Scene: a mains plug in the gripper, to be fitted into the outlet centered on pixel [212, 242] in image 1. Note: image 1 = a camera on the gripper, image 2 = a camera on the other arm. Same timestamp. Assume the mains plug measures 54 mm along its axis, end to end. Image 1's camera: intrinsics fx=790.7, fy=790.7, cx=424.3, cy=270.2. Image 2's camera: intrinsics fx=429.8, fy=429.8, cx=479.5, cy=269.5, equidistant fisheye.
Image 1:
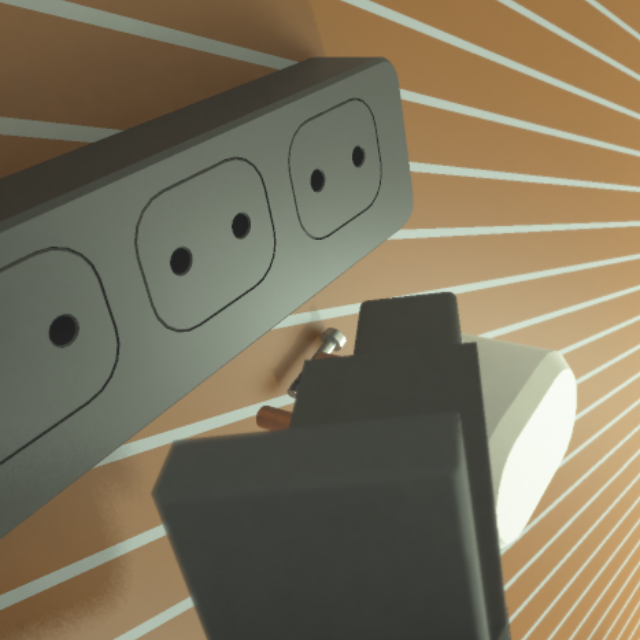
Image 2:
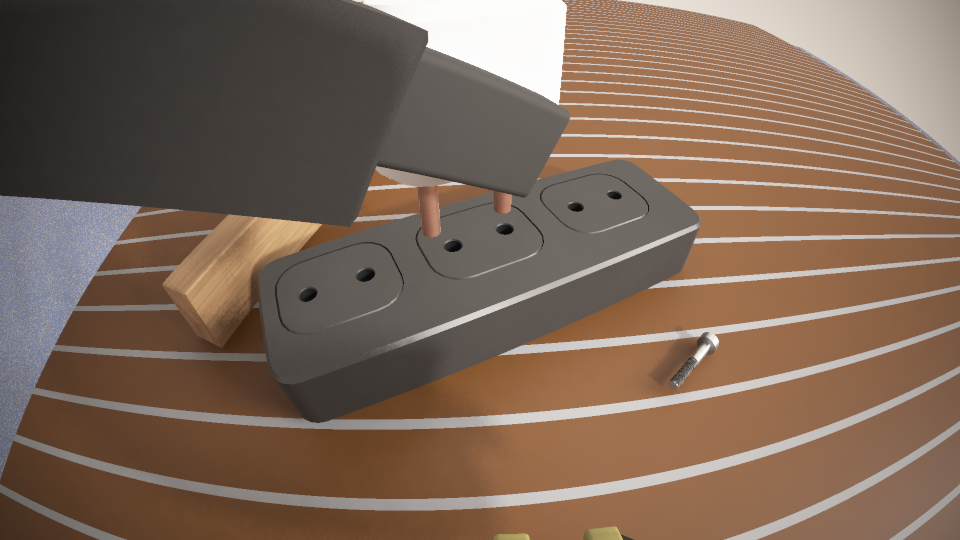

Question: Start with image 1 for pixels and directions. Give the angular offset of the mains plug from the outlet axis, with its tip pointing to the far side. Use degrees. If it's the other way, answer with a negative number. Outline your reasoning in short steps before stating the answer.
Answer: Tip at (291, 387)
50 mm back along its center line: (521, 446)
If it were straight, that would be at (521, 446)
The difference has a component of 0.0 px to the far side
At about 2.06 px/mm, that's 0.0 / 2.06 = 0.0 mm
Its tail end leans asin(0.0 / 50) = 0° that way
So: 0
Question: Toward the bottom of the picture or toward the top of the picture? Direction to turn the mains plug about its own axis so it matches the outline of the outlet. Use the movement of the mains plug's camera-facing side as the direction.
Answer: up
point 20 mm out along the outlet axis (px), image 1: (284, 253)
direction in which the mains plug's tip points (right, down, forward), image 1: [-0.87, -0.13, 0.48]
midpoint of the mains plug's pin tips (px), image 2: (468, 221)
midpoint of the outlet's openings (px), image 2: (479, 236)
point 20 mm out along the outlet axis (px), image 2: (478, 186)
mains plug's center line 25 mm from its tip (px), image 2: (465, 127)
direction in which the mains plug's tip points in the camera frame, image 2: [0.01, 0.71, 0.70]
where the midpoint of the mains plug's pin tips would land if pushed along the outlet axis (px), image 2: (470, 297)
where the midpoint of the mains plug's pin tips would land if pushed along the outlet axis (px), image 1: (193, 362)
